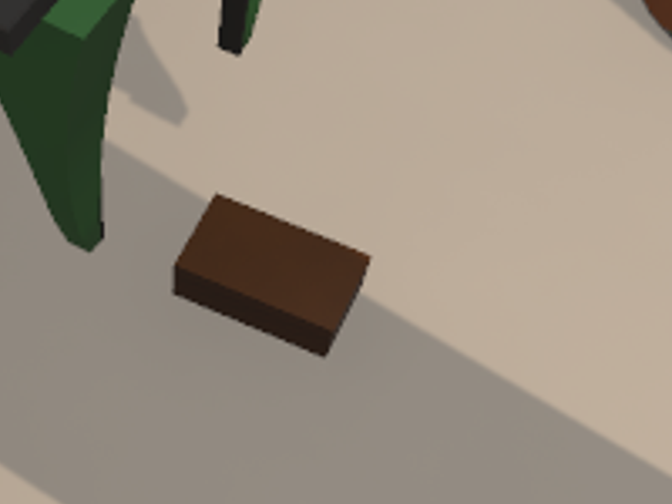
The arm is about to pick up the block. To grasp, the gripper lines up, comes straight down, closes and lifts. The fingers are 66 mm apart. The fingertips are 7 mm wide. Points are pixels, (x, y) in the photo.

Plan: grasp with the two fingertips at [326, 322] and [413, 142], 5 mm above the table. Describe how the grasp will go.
A finger hits the block on the way in.
